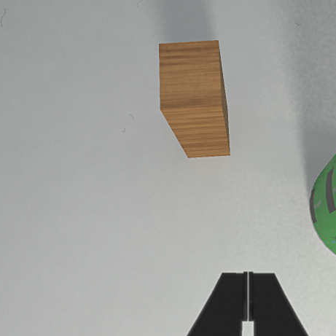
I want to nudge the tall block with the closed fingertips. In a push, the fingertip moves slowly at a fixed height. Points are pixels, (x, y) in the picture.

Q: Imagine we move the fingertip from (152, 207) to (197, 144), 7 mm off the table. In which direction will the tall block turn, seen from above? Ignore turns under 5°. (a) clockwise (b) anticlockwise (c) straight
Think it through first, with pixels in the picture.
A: In the picture, it goes mostly up.
The center of mass is at (200, 109). Projected to the push's height, it's at (207, 130).
The push's line passes through the center of mass.
Pushing up, through the center of mass, slides it with almost no turn.
Answer: c
